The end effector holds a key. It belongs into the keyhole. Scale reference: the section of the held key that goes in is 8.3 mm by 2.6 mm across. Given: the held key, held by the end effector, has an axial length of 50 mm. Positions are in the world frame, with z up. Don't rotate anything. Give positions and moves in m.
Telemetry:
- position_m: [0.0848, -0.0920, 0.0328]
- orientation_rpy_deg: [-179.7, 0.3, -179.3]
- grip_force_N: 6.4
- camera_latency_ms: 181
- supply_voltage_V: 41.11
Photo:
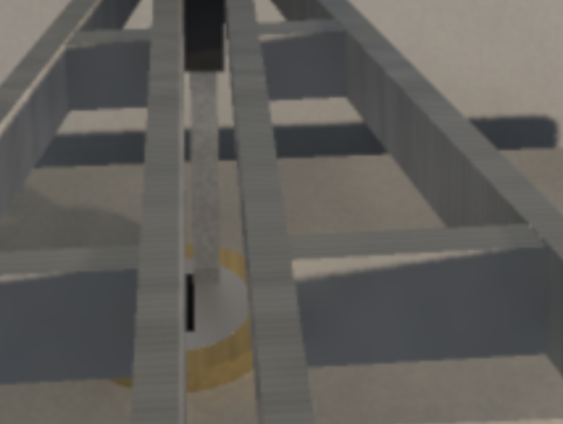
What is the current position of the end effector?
[0.0848, -0.0920, 0.0328]
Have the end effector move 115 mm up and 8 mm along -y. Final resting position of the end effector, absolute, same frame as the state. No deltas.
[0.0848, -0.1000, 0.1478]
